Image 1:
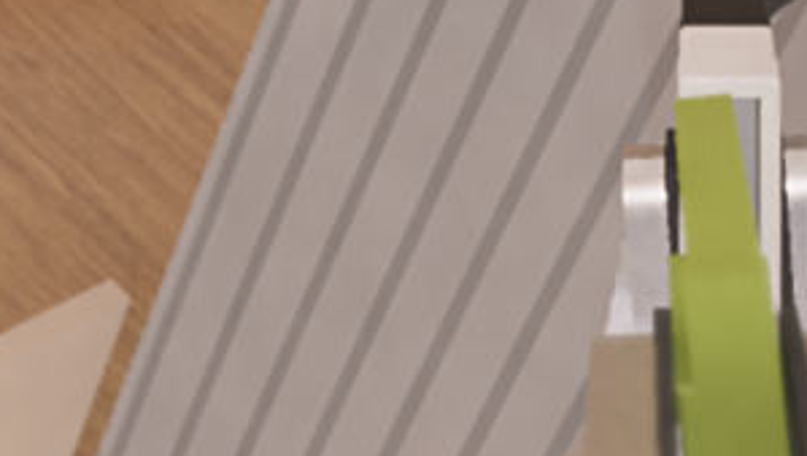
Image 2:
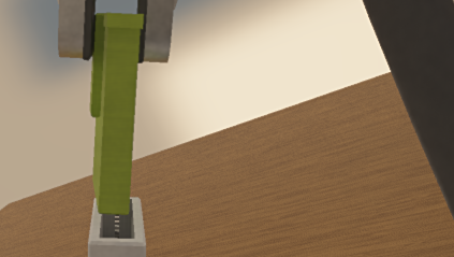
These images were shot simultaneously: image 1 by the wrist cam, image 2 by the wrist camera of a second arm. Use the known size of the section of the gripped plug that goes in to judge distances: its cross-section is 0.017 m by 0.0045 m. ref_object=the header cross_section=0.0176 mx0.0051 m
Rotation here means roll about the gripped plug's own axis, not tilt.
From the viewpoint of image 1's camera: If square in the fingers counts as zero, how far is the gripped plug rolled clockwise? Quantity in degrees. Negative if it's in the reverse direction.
-5
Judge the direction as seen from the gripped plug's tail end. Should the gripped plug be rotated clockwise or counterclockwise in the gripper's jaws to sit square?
Clockwise
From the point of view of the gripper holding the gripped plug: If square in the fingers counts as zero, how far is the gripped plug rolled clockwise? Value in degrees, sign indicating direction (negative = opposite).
-5
